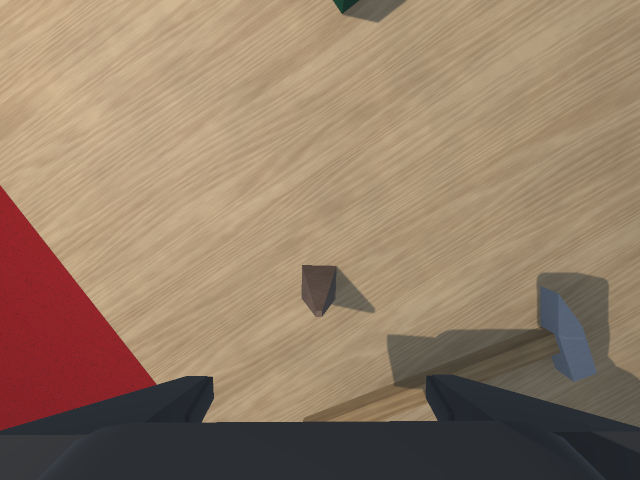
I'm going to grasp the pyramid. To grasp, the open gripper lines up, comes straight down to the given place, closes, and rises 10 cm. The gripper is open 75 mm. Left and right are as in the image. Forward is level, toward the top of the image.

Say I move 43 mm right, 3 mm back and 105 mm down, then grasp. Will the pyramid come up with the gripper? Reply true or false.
false

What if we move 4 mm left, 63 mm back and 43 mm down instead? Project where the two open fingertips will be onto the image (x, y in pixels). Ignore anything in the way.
(239, 447) and (383, 447)

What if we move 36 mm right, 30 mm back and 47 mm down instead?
(317, 384) and (461, 384)
